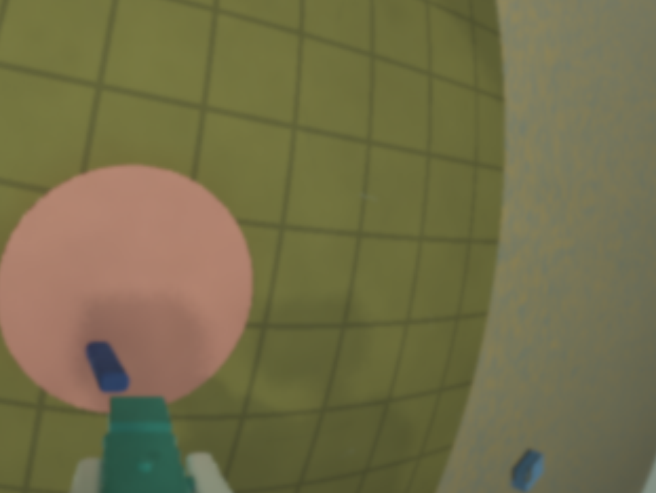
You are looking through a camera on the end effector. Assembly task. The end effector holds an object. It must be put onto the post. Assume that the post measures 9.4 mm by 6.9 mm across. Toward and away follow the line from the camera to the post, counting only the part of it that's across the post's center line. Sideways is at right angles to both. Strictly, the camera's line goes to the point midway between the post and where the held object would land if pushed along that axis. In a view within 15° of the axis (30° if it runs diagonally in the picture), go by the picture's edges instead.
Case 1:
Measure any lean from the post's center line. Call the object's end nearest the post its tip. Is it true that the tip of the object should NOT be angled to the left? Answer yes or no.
no
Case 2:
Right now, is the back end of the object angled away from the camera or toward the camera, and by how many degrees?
Toward the camera, 4.7 degrees
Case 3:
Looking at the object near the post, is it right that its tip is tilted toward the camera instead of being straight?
No
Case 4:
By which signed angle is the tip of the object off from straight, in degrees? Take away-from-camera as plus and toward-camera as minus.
+4.7°
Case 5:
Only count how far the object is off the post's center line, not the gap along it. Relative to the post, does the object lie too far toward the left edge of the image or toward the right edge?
It lies too far toward the right edge.
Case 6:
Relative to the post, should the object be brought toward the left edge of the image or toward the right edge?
It should be brought toward the left edge.
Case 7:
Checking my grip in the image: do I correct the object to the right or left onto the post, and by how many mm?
Left, 1 mm
